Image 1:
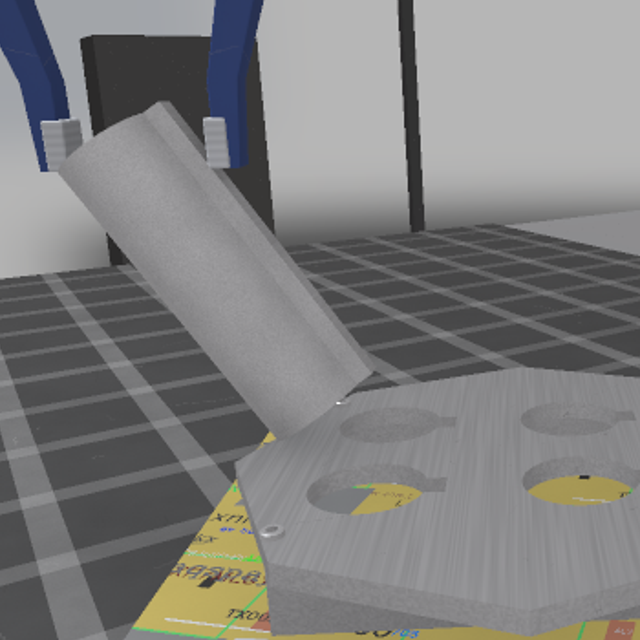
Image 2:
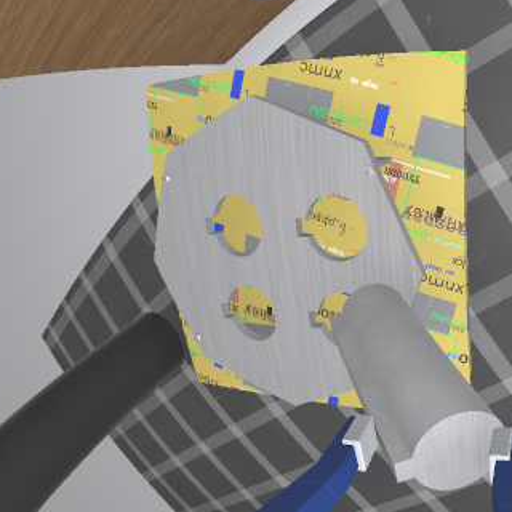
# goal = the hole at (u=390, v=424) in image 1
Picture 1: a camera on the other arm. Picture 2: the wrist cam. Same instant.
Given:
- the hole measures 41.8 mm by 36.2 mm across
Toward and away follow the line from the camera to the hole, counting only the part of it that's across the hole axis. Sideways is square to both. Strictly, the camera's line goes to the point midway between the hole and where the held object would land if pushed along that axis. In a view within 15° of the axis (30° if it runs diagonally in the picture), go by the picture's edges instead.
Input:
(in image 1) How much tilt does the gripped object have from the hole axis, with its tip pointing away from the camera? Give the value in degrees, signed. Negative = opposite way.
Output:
-10
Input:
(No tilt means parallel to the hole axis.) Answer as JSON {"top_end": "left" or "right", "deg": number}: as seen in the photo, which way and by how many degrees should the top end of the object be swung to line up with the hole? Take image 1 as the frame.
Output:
{"top_end": "right", "deg": 33}
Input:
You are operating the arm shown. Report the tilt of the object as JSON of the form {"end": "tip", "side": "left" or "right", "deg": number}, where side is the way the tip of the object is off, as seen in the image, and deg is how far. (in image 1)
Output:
{"end": "tip", "side": "right", "deg": 33}
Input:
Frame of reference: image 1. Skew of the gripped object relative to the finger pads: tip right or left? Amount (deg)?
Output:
right, 34 degrees
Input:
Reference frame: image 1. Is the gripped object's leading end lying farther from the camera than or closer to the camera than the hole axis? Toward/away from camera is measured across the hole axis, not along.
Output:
closer
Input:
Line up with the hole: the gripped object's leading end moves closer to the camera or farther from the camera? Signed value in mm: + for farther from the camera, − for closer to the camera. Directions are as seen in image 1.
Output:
7.2
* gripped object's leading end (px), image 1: [320, 408]
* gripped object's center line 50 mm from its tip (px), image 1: [227, 292]
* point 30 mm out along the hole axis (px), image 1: [385, 344]
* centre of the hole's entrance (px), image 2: [346, 322]
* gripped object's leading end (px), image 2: [373, 315]
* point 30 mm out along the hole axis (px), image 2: [324, 349]
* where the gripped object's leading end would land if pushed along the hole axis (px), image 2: [380, 306]
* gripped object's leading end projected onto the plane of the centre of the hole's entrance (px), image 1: [322, 438]
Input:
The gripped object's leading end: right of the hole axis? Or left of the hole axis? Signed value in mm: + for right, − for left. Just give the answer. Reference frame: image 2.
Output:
9.1
